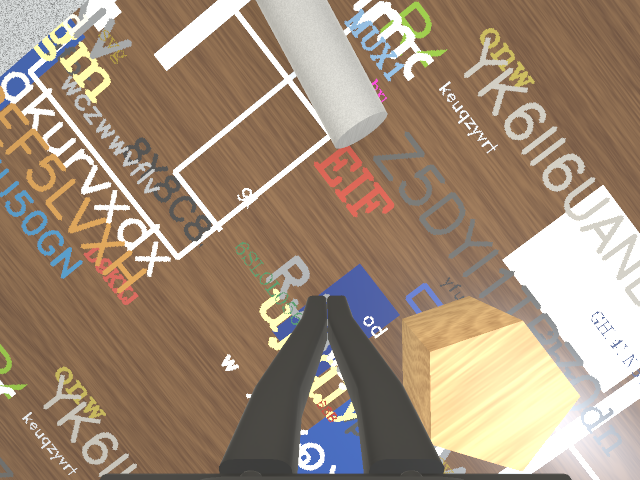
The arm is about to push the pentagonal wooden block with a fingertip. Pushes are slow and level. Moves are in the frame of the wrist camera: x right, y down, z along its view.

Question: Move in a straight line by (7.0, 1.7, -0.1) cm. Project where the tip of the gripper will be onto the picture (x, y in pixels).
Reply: (462, 342)

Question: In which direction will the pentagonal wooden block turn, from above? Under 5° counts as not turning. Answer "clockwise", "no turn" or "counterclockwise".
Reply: clockwise
